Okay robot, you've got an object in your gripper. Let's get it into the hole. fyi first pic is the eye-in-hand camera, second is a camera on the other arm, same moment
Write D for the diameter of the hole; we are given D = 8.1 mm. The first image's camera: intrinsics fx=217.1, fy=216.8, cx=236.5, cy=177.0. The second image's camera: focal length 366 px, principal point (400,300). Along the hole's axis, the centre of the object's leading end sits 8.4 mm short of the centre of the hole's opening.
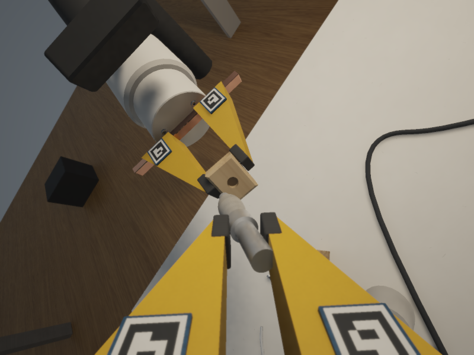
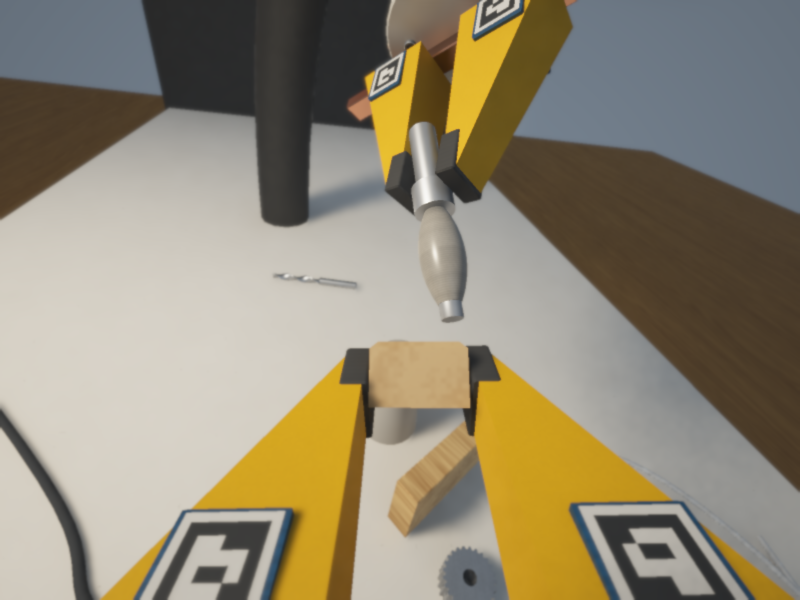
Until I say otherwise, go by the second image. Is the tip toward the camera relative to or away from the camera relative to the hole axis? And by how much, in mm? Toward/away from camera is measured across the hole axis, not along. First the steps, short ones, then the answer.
The second image: tip at (452,319), hole at (419,347)
The first image: tip at (224,197), hole at (232,182)
Let g be the gap along the axis, d the offset away from the second image's camera, and s the offset to the right in the second image
s ≈ 10.0 mm
In the second image it looks 8.2 mm out along the axis: 1.0 g - 0.1 d = 8.2
In the first image it looks 7.8 mm out along the axis: 0.28 g + 0.9 d + 0.34 s = 7.8
Solving: g = 8.4 mm, d = 2.3 mm
Answer: away, 2.3 mm

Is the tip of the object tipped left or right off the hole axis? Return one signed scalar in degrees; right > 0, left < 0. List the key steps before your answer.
Tip at (452,319)
50 mm back along its center line: (429,180)
If it were straight, that would be at (448,169)
The difference has a component of 18.4 px left
At about 2.99 px/mm, that's 18.4 / 2.99 = 6.2 mm
Its tail end leans asin(6.2 / 50) = 7° that way, so its tip points right
Answer: 7

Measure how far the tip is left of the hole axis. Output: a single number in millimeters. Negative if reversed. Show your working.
Tip at (452,319), hole at (419,347)
Gap along the axis ≈ 8.4 mm
Pushed straight in, it lands at (453,347)
Its miss has a component of 34.3 px right
Scale that way ≈ 3.44 px/mm
Offset = 34.3 / 3.44 = 10.0 mm
Answer: -10.0

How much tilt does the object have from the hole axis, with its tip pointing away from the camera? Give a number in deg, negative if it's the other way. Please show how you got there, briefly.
Tip at (452,319)
50 mm back along its center line: (429,180)
If it were straight, that would be at (448,169)
The difference has a component of 8.3 px away from the camera
At about 1.64 px/mm, that's 8.3 / 1.64 = 5.1 mm
Its tail end leans asin(5.1 / 50) = 6° that way, so its tip points toward the camera
Answer: -6
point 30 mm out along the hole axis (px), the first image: (237,196)
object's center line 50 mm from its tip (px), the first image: (246,233)
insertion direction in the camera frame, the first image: [-0.10, -0.24, 0.96]
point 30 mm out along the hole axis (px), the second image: (418,249)
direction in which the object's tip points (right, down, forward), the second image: [0.11, 0.94, -0.33]
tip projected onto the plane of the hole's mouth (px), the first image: (223,193)

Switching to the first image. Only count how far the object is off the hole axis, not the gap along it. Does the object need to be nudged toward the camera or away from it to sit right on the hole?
Toward it

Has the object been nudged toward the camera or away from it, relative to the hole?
Away from it

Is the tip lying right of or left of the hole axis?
left

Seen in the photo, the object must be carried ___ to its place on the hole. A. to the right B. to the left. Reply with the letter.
A
